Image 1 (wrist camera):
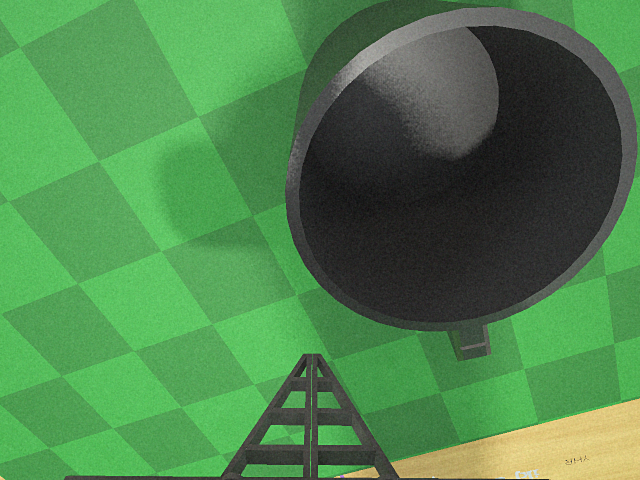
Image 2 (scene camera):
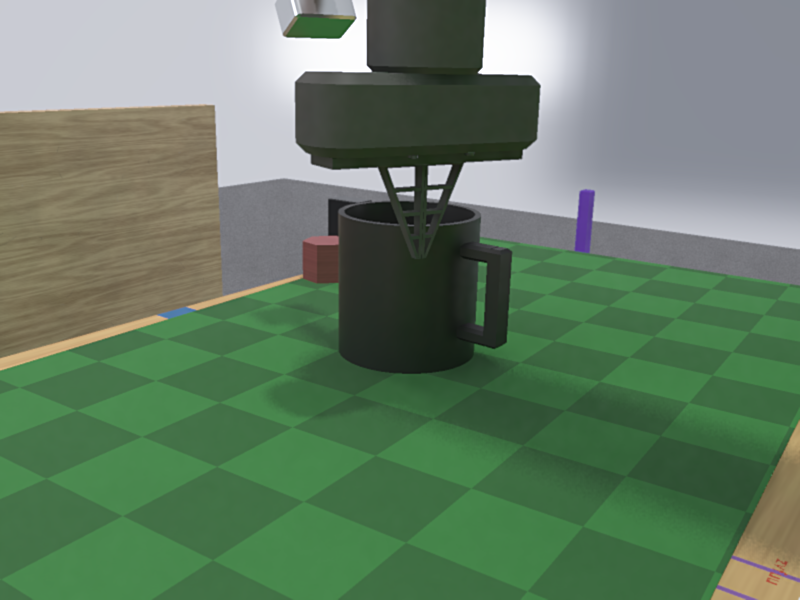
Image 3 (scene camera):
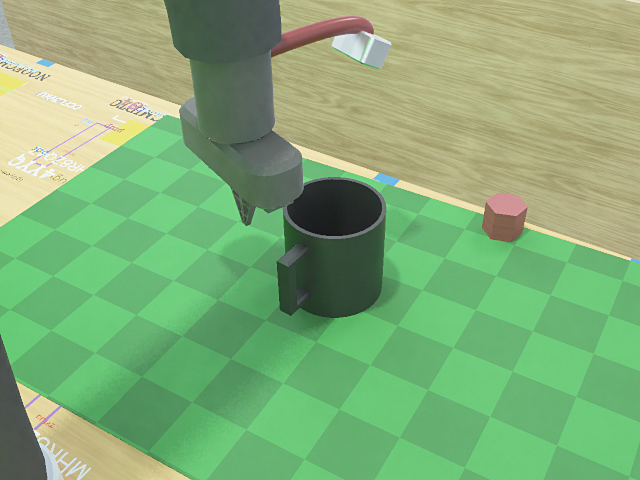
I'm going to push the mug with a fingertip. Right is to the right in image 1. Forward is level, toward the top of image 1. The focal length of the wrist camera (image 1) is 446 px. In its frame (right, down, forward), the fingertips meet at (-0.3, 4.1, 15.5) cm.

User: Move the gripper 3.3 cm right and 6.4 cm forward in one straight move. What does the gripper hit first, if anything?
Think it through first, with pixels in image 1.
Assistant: Path of the gripper's tip: (312, 358) to (430, 185)
Height above the table: 7.8 cm to 7.8 cm
After 2.7 cm, a finger hits the mug at (376, 320).
Answer: The mug

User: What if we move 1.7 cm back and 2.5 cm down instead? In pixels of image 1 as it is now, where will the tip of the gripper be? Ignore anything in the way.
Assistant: (313, 345)

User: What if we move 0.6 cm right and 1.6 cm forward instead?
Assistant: (329, 322)
